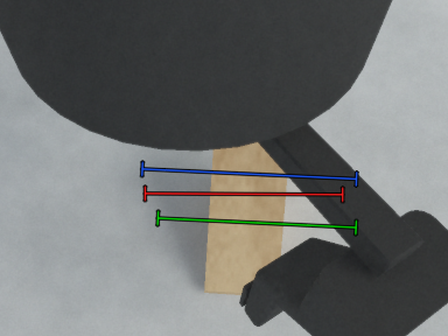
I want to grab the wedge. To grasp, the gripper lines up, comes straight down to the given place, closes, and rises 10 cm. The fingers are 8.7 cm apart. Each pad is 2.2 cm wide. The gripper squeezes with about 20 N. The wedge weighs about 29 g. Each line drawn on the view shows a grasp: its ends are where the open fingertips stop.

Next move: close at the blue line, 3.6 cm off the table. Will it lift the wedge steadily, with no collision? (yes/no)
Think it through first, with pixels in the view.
Open fingertips: (142, 169) and (356, 179)
Way in: clear.
The fingers overlap it by 0.5 cm from their tips.
Width at the pads: 3.0 cm
Once gripped, the pads press on it head-on.
Weight: about 29 g
Center of mass: (245, 198), 0.8 cm horizontally from the middle of where it's gripped
The pads can hold that.
Answer: yes
